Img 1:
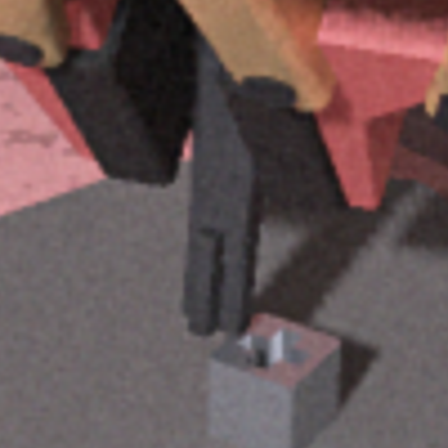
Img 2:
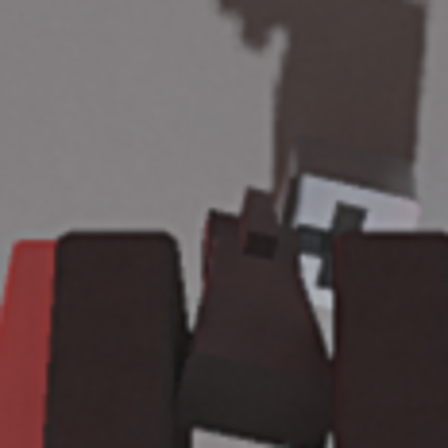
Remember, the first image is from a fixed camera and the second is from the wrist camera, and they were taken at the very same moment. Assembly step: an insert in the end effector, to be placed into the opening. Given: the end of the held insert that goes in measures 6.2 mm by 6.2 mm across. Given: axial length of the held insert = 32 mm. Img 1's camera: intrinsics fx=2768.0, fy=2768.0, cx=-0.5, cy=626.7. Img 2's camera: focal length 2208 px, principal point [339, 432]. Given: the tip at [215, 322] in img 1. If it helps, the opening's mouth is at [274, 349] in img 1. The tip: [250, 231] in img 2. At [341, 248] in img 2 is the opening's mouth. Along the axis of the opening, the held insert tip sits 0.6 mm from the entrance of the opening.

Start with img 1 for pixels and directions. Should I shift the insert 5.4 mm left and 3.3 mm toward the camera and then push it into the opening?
No. That move goes the wrong way. Swing the insert's tail end 4 deg left and 2 deg toward the camera, pivoting on its tip. Shift the insert 5.4 mm right and 3.3 mm toward the camera. Then guide it straight in.
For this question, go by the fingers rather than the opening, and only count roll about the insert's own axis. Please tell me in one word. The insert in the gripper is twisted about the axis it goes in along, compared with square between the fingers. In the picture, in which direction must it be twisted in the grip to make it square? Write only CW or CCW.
CCW
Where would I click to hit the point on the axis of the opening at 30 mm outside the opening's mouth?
[284, 48]
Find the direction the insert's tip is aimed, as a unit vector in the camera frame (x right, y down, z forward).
[-0.03, 0.79, 0.61]
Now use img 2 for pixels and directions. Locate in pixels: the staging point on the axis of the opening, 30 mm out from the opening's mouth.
[341, 442]
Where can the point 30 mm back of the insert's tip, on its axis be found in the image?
[257, 393]
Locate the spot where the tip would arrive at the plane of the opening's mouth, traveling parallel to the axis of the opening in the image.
[250, 227]
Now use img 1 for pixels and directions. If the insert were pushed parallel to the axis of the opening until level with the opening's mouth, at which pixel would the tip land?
[215, 328]
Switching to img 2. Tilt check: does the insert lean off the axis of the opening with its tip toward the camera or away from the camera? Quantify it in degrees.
away, 4 deg
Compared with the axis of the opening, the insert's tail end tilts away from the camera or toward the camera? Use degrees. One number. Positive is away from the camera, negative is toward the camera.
-4
